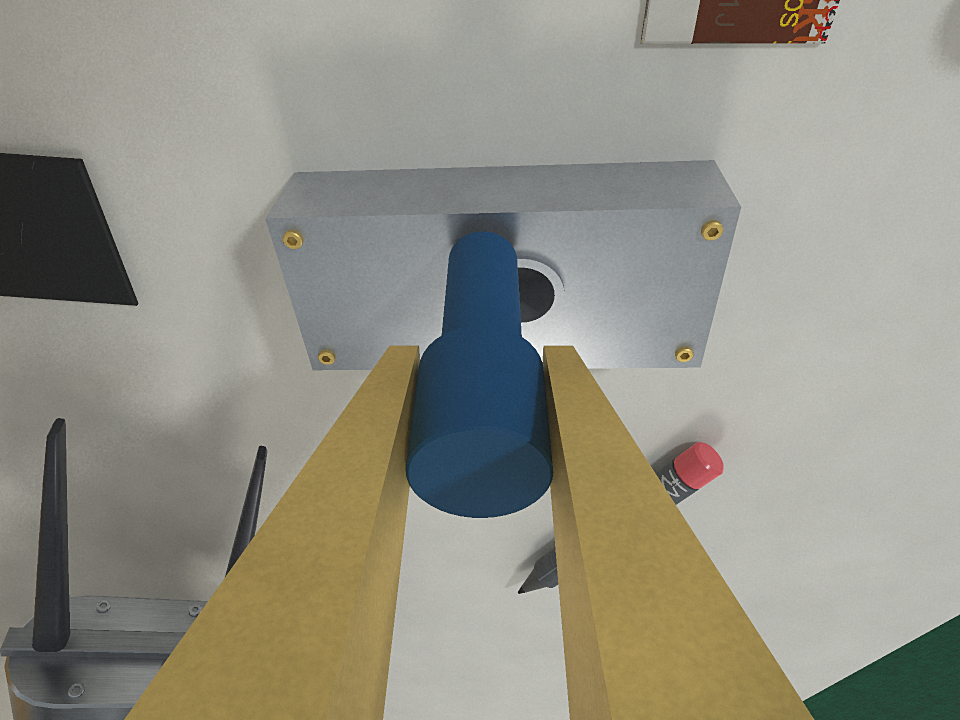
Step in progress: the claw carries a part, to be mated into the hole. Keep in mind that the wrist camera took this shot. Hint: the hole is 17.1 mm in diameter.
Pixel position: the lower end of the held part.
(482,261)

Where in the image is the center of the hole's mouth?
(520,296)

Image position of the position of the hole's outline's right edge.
(554,297)

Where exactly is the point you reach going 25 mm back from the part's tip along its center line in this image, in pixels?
(481,327)

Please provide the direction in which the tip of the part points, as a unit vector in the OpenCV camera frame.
[0.01, -0.67, 0.74]

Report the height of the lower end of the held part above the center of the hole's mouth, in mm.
2.5

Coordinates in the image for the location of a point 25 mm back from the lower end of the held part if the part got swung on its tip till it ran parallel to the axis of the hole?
(477,327)

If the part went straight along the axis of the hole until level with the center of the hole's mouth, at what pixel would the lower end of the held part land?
(483,256)

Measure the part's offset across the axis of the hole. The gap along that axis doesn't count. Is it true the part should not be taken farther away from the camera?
No

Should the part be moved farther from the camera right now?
Yes

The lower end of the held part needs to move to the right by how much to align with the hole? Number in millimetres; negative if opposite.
+9.6

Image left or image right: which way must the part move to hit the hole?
Image right

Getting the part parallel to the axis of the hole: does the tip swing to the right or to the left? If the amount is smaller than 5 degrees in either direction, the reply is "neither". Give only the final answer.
neither

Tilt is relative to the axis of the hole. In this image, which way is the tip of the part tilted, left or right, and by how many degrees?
Left, 1.9 degrees
